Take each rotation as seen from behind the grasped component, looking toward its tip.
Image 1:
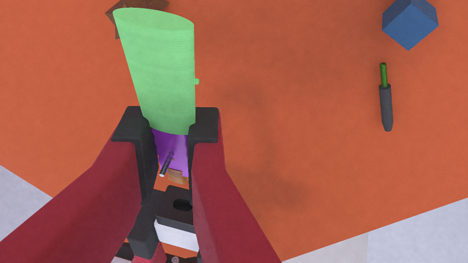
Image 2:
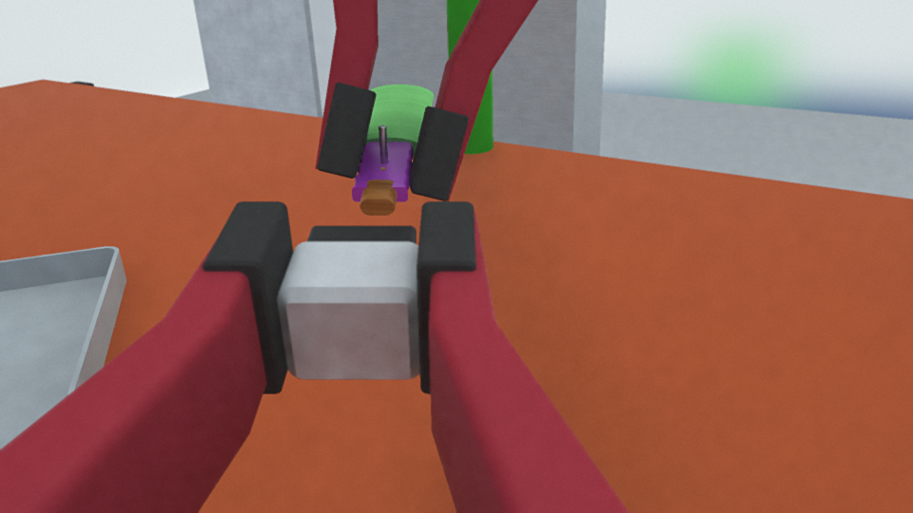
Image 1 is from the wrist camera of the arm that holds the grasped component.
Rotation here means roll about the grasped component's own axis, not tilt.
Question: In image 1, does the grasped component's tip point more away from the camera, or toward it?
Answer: away
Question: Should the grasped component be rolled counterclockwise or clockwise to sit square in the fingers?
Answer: counterclockwise
